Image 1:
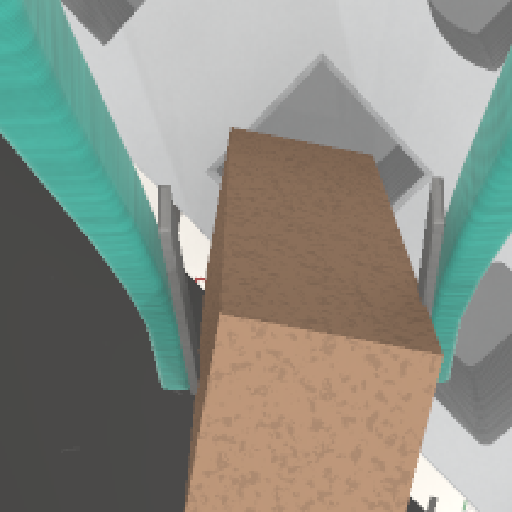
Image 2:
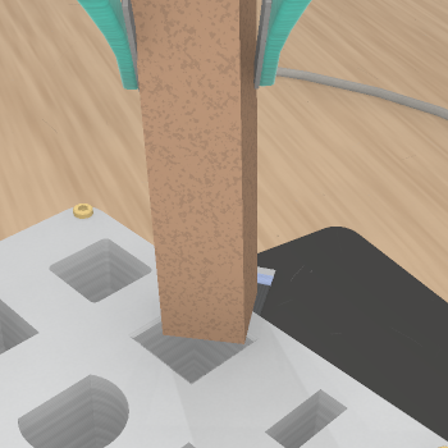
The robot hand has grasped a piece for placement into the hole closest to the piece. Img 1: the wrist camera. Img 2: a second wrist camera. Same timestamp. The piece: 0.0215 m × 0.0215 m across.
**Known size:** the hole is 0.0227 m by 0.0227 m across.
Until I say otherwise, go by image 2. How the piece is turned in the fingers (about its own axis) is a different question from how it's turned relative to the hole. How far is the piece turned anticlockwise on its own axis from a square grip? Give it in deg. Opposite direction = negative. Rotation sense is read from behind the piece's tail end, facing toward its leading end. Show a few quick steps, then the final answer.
Across its leading end, its midline runs from (172, 307) to (251, 316)
Square in the fingers, that would run from (171, 313) to (251, 310)
So it's rolled about 13° clockwise
=> -13
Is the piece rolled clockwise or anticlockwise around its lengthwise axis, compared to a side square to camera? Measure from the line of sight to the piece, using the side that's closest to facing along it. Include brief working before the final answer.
Across its leading end, its midline runs from (172, 307) to (251, 316)
Square to the camera, that would run from (171, 313) to (251, 310)
So it's rolled about 13° clockwise
=> clockwise
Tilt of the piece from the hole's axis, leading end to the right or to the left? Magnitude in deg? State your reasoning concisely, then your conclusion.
Leading end at (211, 312)
50 mm back along its center line: (203, 150)
If it were straight, that would be at (216, 149)
The difference has a component of 12.8 px to the left
At about 4.32 px/mm, that's 12.8 / 4.32 = 3.0 mm
Its tail end leans asin(3.0 / 50) = 3° that way, so its leading end points to the right
=> right, 3°
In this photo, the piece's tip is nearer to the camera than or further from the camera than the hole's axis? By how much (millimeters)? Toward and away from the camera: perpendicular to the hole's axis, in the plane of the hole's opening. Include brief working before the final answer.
Leading end at (211, 312), hole at (193, 336)
Gap along the axis ≈ 4.6 mm
Pushed straight in, it lands at (211, 324)
Its miss has a component of 12.7 px further from the camera
Scale that way ≈ 2.52 px/mm
Offset = 12.7 / 2.52 = 5.0 mm
=> further, 5.0 mm
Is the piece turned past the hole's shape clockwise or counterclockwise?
counterclockwise
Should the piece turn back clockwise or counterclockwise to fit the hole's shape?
clockwise
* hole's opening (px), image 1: (320, 173)
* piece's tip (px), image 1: (288, 213)
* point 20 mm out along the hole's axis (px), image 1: (317, 202)
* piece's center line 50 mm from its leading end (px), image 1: (296, 301)
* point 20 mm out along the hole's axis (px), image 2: (194, 278)
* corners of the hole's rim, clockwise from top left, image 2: (133, 335), (195, 298), (253, 338), (191, 380)
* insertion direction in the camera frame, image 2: [-0.01, 0.79, 0.61]
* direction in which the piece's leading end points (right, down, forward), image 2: [0.05, 0.79, 0.61]
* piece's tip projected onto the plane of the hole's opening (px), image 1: (289, 206)
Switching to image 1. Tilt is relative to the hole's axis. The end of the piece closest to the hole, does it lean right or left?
It leans left.
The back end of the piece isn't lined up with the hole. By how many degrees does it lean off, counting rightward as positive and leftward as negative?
+3°
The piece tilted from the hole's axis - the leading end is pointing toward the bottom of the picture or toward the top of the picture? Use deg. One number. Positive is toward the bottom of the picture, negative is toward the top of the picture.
1
